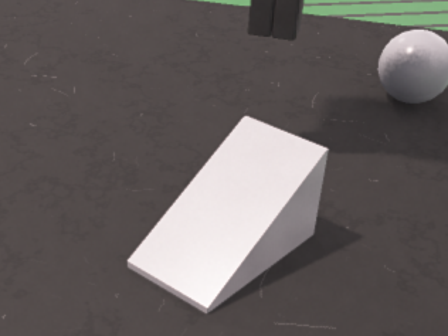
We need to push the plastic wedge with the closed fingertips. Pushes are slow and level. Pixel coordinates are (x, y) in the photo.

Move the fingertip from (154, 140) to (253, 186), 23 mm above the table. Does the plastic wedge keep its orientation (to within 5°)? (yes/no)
no
